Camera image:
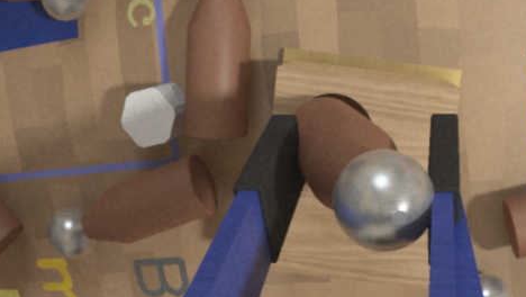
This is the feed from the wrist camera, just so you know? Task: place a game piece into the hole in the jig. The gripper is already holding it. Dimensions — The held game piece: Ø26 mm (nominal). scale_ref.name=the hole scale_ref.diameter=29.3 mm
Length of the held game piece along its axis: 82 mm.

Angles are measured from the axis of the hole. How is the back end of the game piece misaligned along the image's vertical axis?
Tilted down

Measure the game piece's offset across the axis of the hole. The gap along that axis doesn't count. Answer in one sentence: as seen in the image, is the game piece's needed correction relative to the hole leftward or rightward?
Its needed correction is rightward.

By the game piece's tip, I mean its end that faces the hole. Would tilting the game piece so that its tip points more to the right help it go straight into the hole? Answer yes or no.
yes

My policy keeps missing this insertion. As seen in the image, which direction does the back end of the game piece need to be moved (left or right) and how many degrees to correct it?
Left, 17 degrees

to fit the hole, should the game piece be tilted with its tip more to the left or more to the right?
right

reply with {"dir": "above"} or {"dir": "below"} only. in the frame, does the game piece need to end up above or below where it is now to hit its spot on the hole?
{"dir": "below"}

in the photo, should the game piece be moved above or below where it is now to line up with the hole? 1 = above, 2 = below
2

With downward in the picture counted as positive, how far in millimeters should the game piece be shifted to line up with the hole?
+1.2 mm
